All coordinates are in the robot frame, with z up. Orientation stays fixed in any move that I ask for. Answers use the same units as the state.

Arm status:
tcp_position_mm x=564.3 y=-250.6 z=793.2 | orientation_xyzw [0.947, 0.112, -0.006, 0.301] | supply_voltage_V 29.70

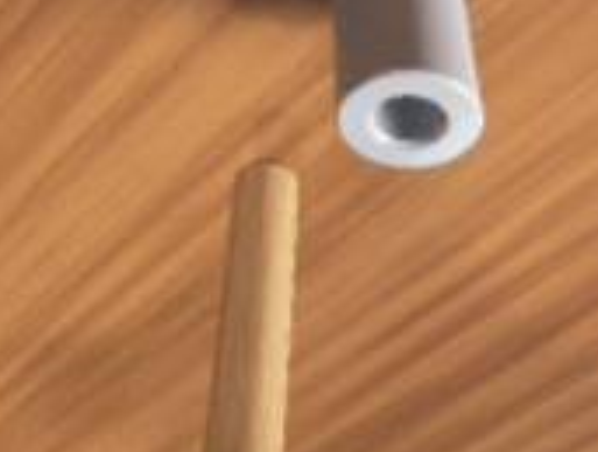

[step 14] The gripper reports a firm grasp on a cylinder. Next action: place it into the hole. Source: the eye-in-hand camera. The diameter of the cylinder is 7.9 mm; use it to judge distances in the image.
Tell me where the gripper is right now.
x=564.3 y=-250.6 z=793.2

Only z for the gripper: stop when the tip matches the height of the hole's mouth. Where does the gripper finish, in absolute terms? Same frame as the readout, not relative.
x=564.3 y=-250.6 z=791.9

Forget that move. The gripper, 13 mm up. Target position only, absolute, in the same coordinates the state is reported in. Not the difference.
x=564.3 y=-250.6 z=806.2
